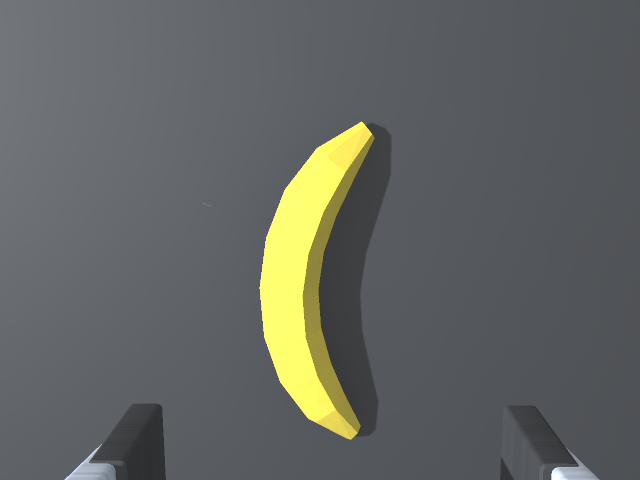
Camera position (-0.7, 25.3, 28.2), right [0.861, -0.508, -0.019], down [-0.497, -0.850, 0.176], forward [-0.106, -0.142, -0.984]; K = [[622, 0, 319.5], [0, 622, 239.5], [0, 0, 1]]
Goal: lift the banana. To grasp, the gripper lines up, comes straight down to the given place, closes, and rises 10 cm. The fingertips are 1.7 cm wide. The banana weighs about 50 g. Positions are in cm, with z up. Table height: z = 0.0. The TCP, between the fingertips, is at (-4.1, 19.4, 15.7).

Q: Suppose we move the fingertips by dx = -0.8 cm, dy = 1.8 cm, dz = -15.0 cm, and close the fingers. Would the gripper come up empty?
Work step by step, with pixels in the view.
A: Open fingertips: (215, 256) and (376, 256)
Their height above the table: 0.7 cm
Way in: clear.
The fingers overlap it by 1.6 cm from their tips.
Width at the pads: 2.9 cm
Once gripped, the pads press on it head-on.
Weight: about 50 g
Center of mass: (306, 289), 1.7 cm horizontally from the middle of where it's gripped
The pads can hold that.
Answer: No.

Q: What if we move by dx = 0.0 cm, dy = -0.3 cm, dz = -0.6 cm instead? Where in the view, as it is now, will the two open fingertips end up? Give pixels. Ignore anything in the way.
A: (179, 443) and (500, 445)

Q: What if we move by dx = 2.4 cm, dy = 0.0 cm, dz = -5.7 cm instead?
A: (279, 315) and (521, 315)

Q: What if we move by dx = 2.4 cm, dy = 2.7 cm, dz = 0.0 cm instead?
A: (193, 287) and (546, 288)

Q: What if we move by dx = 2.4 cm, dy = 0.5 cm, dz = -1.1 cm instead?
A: (252, 357) and (573, 358)
